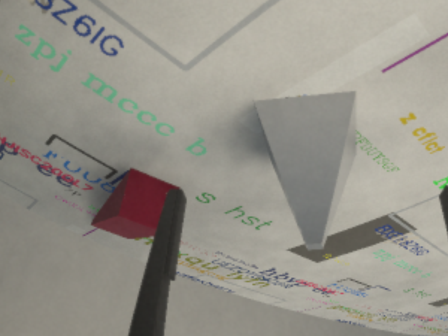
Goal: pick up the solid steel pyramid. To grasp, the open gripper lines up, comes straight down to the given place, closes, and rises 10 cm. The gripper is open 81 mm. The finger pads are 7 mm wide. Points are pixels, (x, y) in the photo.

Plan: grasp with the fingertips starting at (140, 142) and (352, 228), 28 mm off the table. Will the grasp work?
No
